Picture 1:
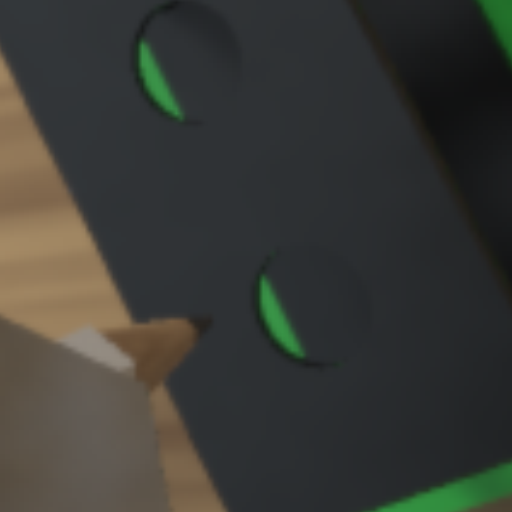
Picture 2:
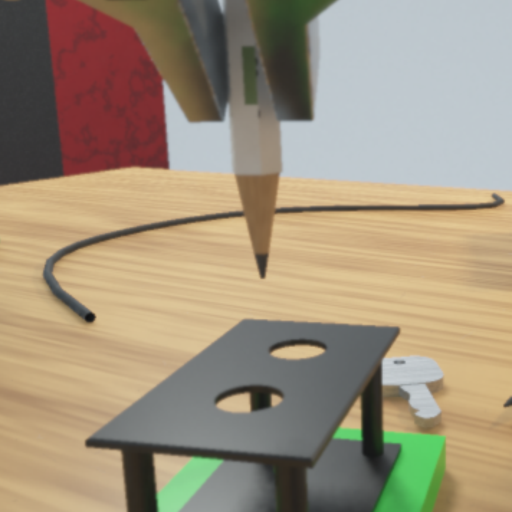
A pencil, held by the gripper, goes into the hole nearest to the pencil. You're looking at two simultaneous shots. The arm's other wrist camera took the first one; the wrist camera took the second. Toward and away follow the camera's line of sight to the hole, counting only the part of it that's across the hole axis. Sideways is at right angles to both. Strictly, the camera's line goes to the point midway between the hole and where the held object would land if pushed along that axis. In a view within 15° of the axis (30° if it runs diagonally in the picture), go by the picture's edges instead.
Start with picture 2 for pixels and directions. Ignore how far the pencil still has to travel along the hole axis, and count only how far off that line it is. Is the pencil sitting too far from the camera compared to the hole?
Yes

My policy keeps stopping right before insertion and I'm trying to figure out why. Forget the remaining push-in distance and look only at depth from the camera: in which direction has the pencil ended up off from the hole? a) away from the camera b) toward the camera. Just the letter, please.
a

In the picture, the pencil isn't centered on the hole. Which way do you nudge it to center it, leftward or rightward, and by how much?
Leftward, 3.4 mm

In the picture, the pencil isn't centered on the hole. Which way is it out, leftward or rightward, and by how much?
Rightward, 3.4 mm

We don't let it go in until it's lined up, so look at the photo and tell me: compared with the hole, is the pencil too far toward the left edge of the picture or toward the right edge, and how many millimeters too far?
Toward the right edge, 3.4 mm
